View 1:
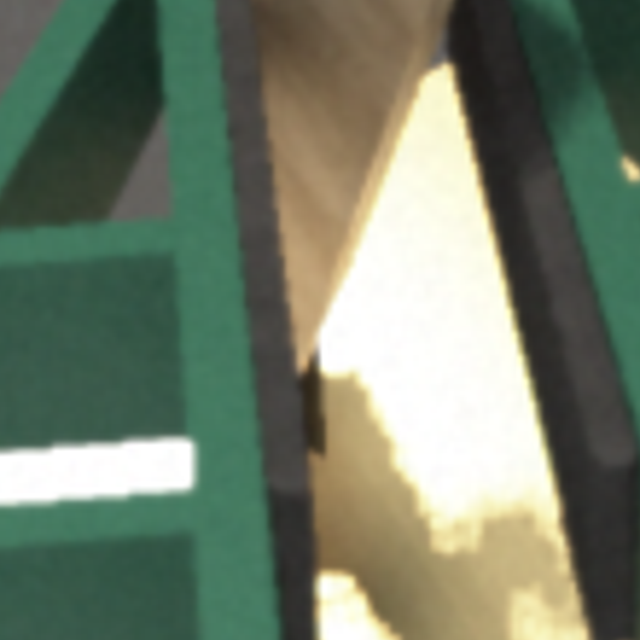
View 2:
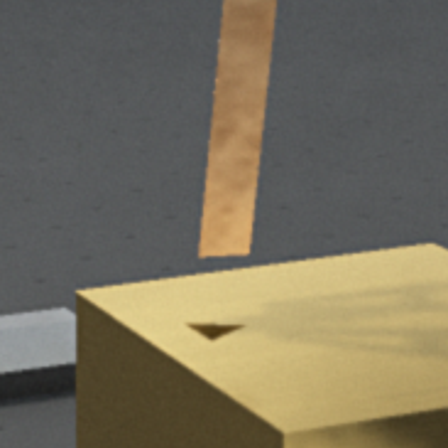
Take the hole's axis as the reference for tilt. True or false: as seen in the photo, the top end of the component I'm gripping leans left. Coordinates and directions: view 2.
False
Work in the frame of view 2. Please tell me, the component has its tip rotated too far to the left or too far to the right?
Too far to the left.
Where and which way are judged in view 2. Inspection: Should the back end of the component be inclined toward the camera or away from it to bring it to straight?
The back end should be inclined 3° toward the camera.
